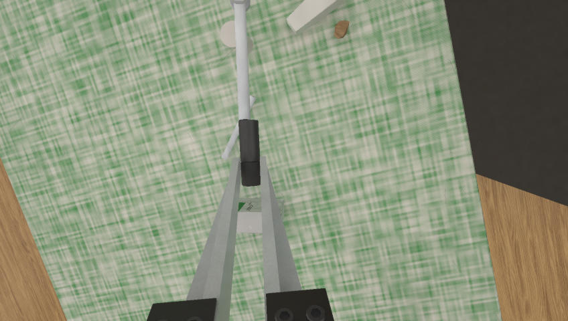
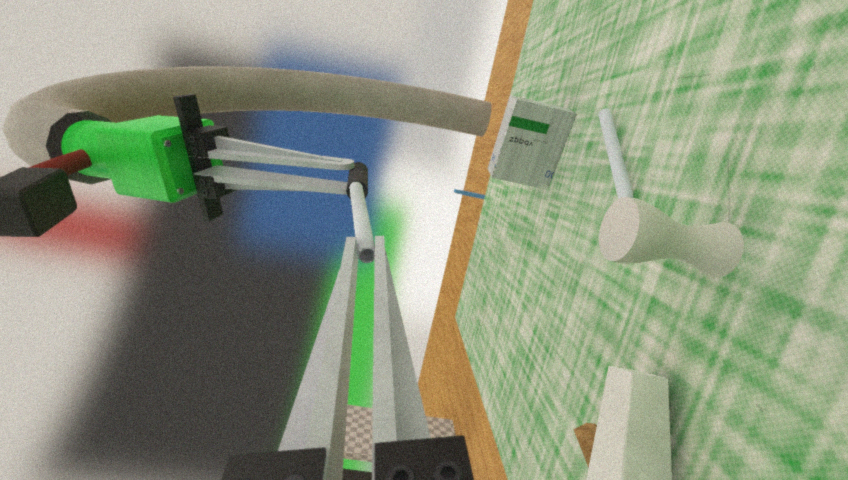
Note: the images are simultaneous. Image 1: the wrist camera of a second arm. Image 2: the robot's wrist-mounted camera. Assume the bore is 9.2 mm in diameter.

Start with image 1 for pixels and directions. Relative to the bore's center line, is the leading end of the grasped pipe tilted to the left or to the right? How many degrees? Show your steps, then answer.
Leading end at (244,120)
50 mm back along its center line: (241,44)
If it were straight, that would be at (240,42)
The difference has a component of 0.8 px to the right
At about 1.55 px/mm, that's 0.8 / 1.55 = 0.5 mm
Its tail end leans asin(0.5 / 50) = 1° that way, so its leading end points to the left
=> 1 deg left
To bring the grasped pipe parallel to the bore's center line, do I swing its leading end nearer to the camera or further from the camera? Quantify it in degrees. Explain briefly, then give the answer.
Leading end at (244,120)
50 mm back along its center line: (241,44)
If it were straight, that would be at (240,42)
The difference has a component of 2.4 px further from the camera
At about 0.6 px/mm, that's 2.4 / 0.6 = 4.0 mm
Its tail end leans asin(4.0 / 50) = 5° that way, so its leading end points nearer to the camera
=> 5 deg further
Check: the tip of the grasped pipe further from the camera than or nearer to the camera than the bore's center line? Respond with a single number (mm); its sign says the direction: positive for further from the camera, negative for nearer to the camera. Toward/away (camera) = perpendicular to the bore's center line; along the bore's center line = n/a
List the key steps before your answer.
Image 1: leading end at (244,120), bore at (248,120)
Image 2: leading end at (356,187), bore at (357,191)
Let g be the gap along the axis, d the offset away from image 1's camera, and s the offset to the right in image 1
s ≈ -2.3 mm
In image 1 it looks 0.5 mm out along the axis: 0.99 g - 0.1 d = 0.5
In image 2 it looks -0.8 mm across the axis (right is positive): 0.98 d + 0.18 s = -0.8
Solving: g = 0.5 mm, d = -0.4 mm
=> -0.4
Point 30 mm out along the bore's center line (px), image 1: (245,74)
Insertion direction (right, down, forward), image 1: [0.05, 1.00, 0.05]
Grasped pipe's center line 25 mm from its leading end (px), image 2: (358,203)
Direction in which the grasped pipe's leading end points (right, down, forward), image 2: [-0.20, -0.44, 0.87]
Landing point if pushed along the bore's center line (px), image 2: (356,187)
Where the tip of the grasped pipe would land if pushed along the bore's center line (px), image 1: (244,120)
